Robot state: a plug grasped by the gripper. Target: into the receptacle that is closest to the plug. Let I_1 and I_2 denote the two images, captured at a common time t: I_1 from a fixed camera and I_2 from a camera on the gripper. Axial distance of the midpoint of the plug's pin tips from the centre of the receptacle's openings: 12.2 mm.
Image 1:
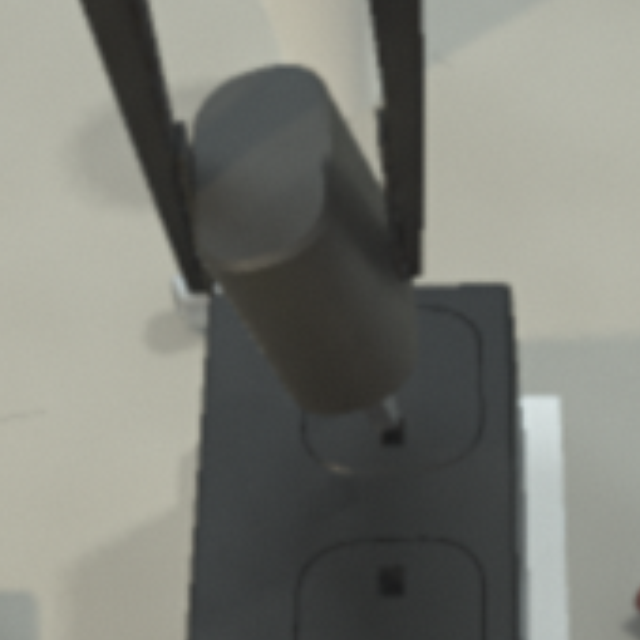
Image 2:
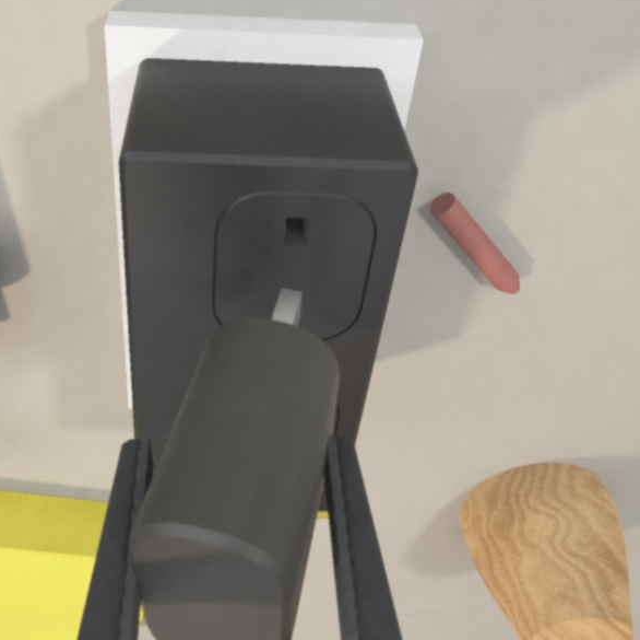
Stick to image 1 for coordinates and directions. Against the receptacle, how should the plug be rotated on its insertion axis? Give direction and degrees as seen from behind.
Clockwise 3°
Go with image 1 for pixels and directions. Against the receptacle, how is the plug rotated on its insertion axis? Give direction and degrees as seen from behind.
Anticlockwise 3°
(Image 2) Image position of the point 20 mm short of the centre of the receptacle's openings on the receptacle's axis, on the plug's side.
(298, 340)
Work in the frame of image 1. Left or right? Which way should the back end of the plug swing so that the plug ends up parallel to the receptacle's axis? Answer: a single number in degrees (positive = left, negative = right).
-16
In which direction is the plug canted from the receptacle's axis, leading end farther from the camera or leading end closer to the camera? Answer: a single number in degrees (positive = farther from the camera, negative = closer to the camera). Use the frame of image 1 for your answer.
2
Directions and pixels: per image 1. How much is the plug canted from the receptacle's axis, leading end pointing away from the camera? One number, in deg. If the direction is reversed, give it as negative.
2
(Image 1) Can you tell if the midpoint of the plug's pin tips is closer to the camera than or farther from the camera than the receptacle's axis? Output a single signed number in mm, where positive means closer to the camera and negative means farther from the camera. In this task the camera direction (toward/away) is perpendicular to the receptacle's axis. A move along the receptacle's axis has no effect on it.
7.1
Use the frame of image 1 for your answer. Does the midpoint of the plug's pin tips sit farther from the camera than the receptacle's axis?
no
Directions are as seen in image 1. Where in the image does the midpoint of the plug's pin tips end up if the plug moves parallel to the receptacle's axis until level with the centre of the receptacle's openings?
(390, 416)
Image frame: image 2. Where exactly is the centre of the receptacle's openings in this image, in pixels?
(291, 272)
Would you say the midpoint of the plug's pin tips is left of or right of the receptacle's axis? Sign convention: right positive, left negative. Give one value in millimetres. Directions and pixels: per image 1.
-1.3
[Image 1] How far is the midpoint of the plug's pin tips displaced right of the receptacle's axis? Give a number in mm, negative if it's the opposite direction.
-1.3
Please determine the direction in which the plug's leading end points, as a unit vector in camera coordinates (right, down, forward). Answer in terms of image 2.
[0.26, -0.64, 0.73]
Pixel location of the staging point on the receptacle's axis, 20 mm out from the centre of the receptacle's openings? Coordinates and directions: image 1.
(382, 312)
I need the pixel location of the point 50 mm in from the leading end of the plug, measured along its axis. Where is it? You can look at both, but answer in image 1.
(276, 189)
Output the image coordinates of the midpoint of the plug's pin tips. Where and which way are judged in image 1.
(383, 371)
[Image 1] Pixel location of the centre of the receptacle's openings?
(393, 387)
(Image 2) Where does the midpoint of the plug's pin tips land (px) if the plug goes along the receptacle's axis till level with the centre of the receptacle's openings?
(286, 297)
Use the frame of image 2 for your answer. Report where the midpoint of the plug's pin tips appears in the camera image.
(289, 337)
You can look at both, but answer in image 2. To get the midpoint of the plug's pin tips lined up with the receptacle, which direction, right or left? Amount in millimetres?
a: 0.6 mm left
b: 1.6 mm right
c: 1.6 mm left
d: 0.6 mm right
b
